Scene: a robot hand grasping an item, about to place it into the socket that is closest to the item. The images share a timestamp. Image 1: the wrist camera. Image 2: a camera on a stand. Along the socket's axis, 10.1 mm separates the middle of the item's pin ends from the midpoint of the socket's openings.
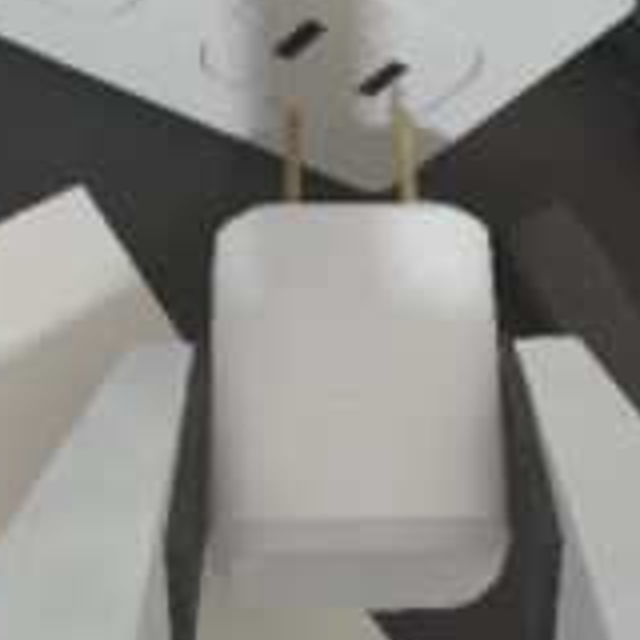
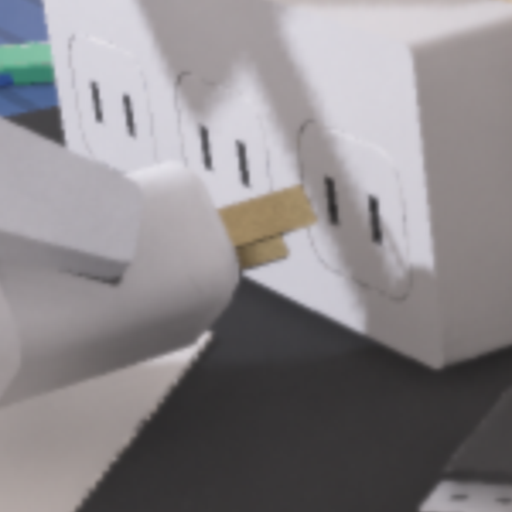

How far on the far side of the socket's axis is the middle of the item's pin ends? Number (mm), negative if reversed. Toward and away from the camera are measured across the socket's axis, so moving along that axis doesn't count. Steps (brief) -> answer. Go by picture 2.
Picture 2: tip at [295, 220], socket at [353, 210]
Picture 1: tip at [348, 122], socket at [341, 60]
Let g be the gap along the axis, d the offset away from picture 2's camera, and s the offset downward in picture 2
s ≈ -1.1 mm
In picture 2 it looks 8.7 mm out along the axis: 0.89 g + 0.46 d = 8.7
In picture 1 it looks 0.7 mm across the axis (right is positive): -0.96 d - 0.3 s = 0.7
Solving: g = 10.0 mm, d = -0.4 mm
=> -0.4
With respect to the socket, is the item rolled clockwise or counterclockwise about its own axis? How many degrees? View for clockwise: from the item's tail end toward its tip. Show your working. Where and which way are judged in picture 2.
Across its tip, its midline runs from [287, 202] to [303, 239]
Matched to the socket, that would run from [292, 200] to [297, 240]
So it's rolled about 37° counterclockwise
=> Counterclockwise, 37°
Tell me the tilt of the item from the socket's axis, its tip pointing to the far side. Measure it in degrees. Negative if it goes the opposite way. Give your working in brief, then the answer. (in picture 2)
Tip at [295, 220]
30 mm back along its center line: [118, 275]
If it were straight, that would be at [118, 275]
The difference has a component of 0.0 px to the near side
At about 2.64 px/mm, that's 0.0 / 2.64 = 0.0 mm
Its tail end leans asin(0.0 / 30) = 0° that way
=> 0
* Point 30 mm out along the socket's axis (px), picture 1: [345, 274]
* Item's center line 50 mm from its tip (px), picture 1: [357, 528]
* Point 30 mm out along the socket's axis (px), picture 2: [180, 264]
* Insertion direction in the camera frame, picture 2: [0.86, -0.31, 0.40]
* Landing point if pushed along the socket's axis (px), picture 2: [352, 203]
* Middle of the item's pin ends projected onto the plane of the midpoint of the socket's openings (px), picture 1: [346, 55]
